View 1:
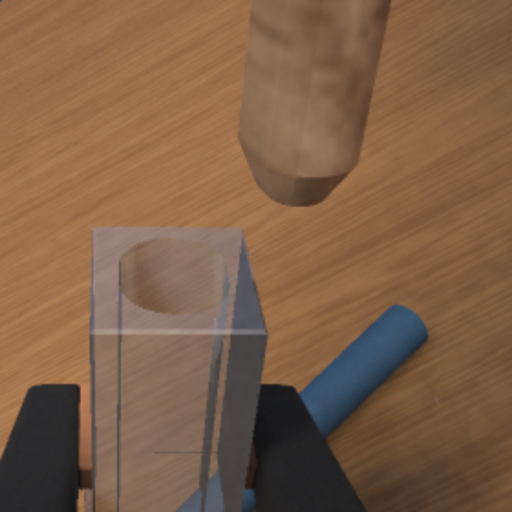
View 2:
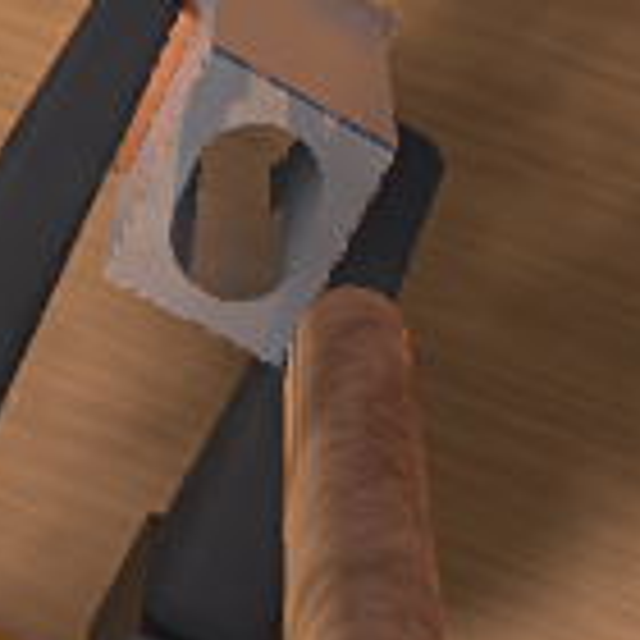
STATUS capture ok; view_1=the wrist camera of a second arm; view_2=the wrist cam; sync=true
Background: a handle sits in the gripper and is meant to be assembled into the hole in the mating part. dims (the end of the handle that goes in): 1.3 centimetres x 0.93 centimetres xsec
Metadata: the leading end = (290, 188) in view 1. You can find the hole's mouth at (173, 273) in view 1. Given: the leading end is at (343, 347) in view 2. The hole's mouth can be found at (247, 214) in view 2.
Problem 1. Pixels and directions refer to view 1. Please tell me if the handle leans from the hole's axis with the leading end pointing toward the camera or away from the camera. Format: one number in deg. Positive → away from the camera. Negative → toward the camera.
0
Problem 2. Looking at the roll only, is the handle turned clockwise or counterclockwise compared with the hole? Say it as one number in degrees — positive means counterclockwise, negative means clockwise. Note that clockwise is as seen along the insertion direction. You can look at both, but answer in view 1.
17
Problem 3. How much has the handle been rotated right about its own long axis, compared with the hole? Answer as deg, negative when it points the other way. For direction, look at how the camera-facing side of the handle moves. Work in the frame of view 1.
17
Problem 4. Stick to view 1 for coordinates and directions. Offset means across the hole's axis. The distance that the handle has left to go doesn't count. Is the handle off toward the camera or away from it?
toward
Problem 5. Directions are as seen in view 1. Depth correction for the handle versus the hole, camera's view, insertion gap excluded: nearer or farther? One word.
farther
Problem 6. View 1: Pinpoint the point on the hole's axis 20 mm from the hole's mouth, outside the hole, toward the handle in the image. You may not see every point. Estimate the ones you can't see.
(184, 78)
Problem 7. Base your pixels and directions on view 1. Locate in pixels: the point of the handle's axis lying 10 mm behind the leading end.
(306, 79)
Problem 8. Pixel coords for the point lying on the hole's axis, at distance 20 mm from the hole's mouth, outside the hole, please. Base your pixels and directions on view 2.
(243, 302)
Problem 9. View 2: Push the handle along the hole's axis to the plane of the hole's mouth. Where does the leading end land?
(341, 299)
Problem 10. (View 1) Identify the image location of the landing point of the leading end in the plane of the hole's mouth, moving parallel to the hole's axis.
(275, 286)
